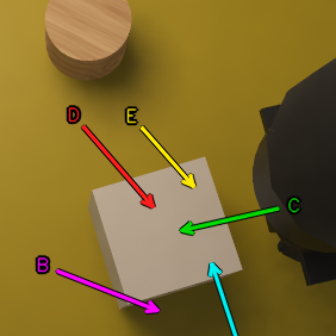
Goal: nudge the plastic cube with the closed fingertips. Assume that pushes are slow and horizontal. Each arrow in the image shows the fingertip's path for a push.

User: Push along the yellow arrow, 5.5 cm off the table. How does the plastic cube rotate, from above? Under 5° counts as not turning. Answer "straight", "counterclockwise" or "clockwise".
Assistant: clockwise
